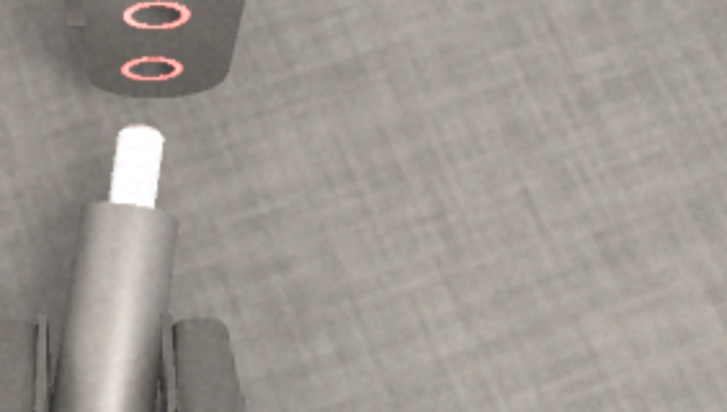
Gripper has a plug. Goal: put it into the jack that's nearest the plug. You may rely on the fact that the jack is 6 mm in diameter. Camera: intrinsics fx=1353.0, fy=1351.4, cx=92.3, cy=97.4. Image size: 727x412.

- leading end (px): (141, 129)
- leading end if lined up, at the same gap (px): (153, 138)
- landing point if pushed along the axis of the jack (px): (140, 59)
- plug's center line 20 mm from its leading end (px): (119, 289)
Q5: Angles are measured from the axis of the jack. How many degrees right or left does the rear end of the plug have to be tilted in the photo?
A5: 9° right.
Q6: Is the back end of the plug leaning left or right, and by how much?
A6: Left, 9°
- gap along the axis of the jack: 9.3 mm
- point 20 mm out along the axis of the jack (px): (155, 221)
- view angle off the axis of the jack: 69°
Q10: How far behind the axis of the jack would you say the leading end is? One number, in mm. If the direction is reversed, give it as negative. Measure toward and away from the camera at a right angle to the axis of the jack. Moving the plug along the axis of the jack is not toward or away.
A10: -3.5
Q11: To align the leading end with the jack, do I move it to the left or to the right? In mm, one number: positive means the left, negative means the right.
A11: -1.4
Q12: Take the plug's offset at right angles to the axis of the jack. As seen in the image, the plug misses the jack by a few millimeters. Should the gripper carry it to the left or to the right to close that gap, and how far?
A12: To the right, 1.4 mm
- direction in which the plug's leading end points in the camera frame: [0.14, -0.93, 0.33]
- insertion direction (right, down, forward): [-0.01, -0.94, 0.34]
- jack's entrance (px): (151, 69)
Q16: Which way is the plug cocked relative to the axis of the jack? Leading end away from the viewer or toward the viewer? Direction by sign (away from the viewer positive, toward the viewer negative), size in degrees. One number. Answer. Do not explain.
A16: 0
